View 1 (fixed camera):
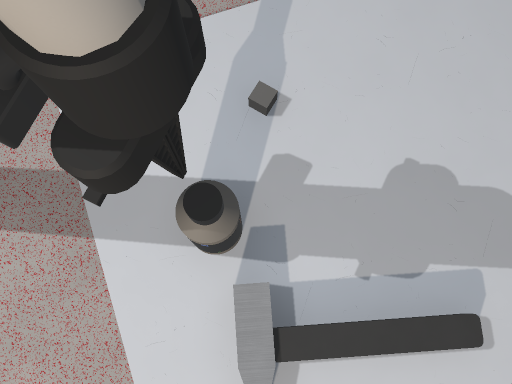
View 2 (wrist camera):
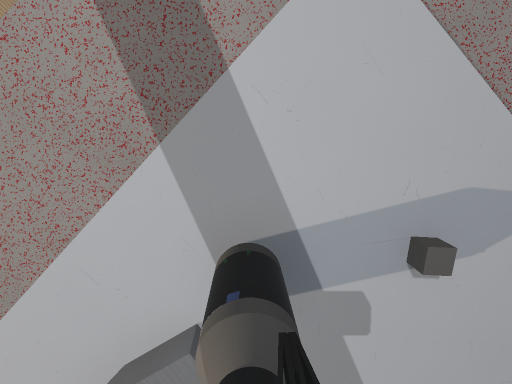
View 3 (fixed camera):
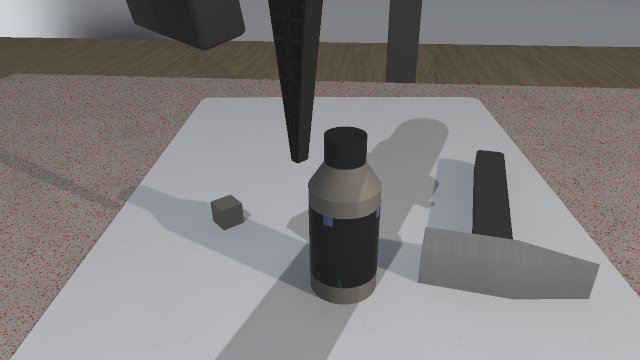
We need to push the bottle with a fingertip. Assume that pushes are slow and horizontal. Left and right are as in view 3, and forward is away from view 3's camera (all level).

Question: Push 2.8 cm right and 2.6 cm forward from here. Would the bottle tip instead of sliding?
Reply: Yes
